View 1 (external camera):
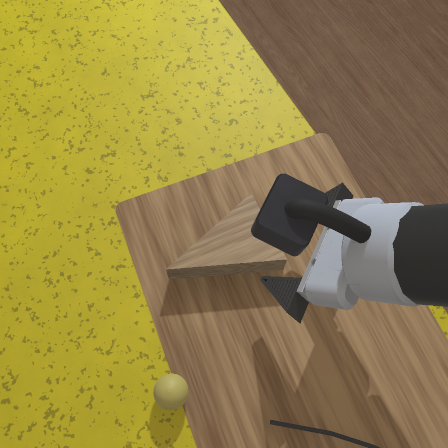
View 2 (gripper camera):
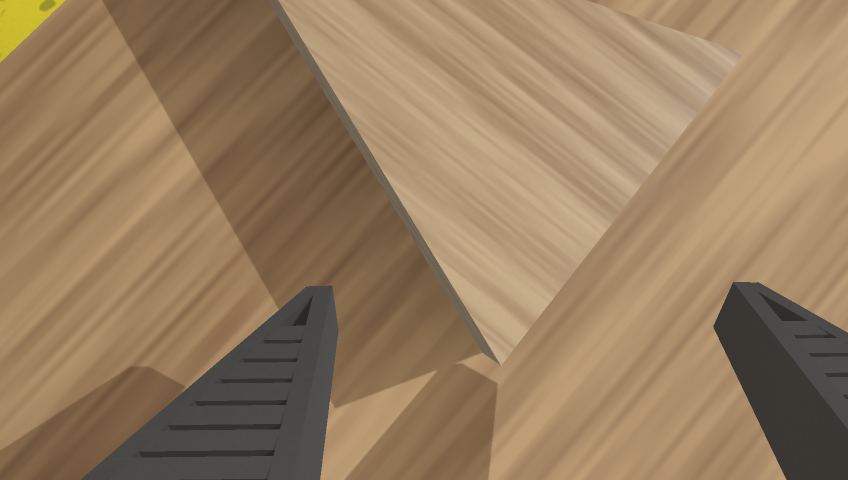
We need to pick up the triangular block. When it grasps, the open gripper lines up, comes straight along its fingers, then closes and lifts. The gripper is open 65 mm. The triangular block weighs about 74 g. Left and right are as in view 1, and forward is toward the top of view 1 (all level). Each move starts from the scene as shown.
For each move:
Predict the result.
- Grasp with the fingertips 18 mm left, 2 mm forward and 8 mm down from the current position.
It slips out of the fingers as they lift.
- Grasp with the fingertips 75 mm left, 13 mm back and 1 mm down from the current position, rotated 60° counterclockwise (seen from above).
The fingers miss it, and close on air.
